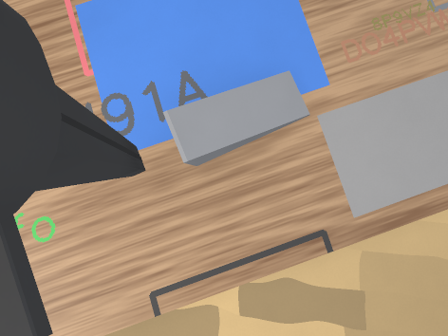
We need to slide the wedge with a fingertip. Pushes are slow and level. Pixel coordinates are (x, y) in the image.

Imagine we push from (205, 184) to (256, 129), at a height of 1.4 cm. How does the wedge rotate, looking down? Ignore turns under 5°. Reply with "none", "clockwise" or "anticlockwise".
anticlockwise
